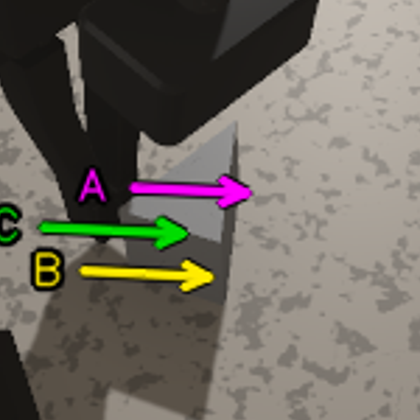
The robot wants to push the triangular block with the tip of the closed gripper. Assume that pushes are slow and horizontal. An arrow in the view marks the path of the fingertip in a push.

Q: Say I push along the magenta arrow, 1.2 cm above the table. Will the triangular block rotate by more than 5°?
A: Yes.
